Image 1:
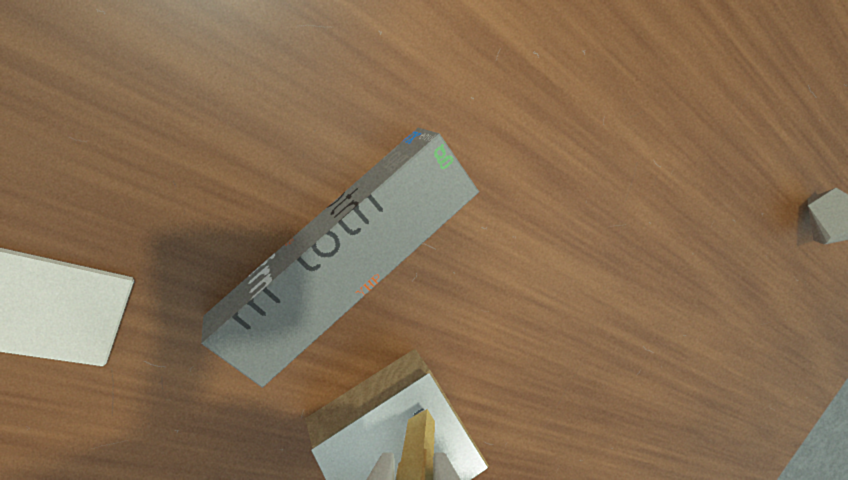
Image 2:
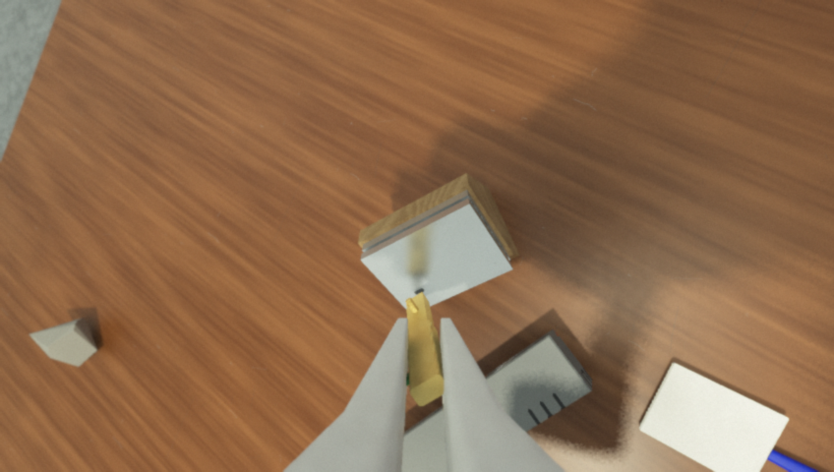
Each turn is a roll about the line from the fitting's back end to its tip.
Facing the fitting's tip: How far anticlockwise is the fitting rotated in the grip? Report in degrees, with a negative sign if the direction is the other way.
-31.6

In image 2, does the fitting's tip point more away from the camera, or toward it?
Away

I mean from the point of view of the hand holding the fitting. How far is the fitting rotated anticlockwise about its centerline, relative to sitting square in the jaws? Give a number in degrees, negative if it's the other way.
31.6

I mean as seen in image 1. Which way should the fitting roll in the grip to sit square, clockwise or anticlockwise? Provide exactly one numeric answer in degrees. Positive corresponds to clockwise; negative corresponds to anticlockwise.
31.6
